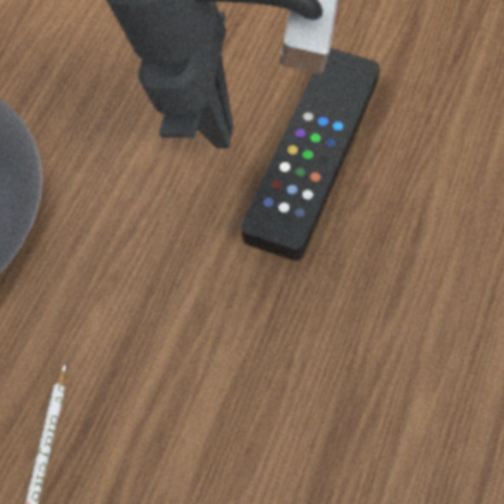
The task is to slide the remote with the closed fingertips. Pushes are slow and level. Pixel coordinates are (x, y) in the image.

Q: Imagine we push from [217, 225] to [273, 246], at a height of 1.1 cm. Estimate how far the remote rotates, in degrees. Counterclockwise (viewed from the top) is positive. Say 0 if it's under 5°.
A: 14
